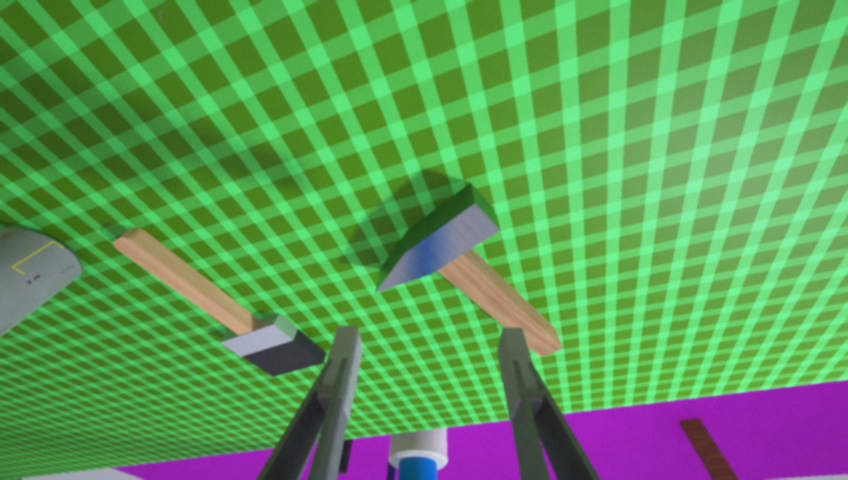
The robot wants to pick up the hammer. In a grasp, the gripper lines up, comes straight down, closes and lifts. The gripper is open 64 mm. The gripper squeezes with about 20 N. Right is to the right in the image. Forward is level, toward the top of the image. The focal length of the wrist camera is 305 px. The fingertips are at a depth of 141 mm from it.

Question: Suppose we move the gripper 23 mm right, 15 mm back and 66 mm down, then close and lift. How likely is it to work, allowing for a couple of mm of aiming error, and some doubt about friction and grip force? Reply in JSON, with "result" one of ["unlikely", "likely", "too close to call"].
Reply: {"result": "unlikely"}
